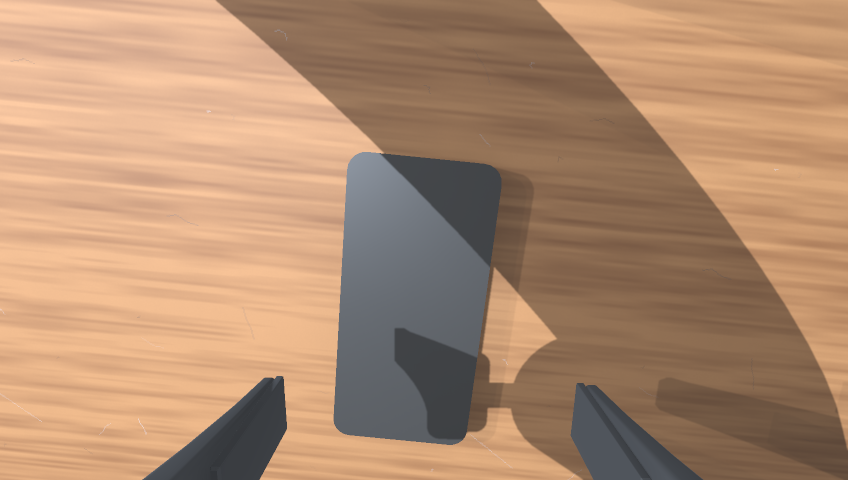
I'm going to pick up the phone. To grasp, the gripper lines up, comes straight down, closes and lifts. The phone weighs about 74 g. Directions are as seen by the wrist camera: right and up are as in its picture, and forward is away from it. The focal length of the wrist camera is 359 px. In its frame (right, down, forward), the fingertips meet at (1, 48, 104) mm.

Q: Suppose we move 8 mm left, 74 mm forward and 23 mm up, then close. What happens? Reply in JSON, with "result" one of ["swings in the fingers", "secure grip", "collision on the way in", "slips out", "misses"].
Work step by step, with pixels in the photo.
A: Open fingertips: (326, 288) and (493, 292)
Their height above the table: 6 mm
Way in: clear.
The fingers overlap it by 3 mm from their tips.
Width at the pads: 71 mm
Once gripped, the pads press on it about 5° from head-on.
Weight: about 74 g
Center of mass: (411, 307), 10 mm horizontally from the middle of where it's gripped
The pads can hold that.
Answer: {"result": "secure grip"}

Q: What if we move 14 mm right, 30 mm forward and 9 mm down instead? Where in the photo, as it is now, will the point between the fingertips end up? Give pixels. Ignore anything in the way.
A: (464, 393)

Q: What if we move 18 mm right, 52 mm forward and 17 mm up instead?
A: (469, 312)

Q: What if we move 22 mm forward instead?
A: (428, 376)
